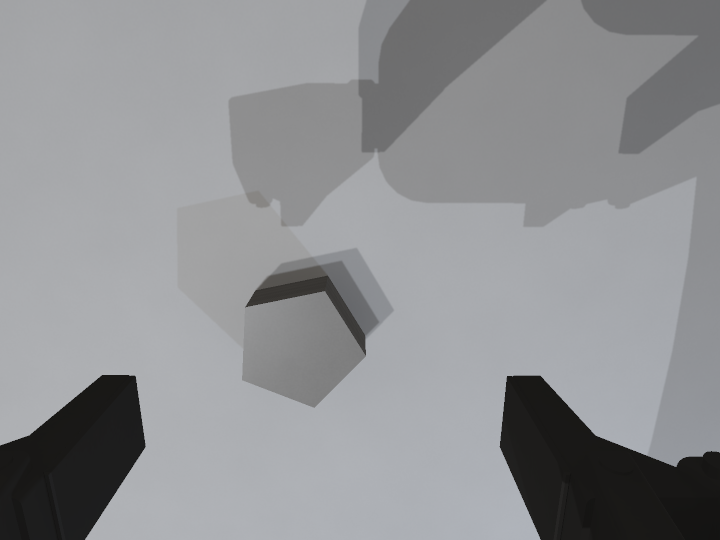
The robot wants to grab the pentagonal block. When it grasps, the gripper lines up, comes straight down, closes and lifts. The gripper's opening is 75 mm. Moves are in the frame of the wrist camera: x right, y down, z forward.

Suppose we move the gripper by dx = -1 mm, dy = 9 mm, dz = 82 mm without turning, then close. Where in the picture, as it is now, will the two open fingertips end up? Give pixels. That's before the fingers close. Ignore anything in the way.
(236, 371) and (436, 371)

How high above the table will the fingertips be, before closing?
12 mm

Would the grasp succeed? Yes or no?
Yes
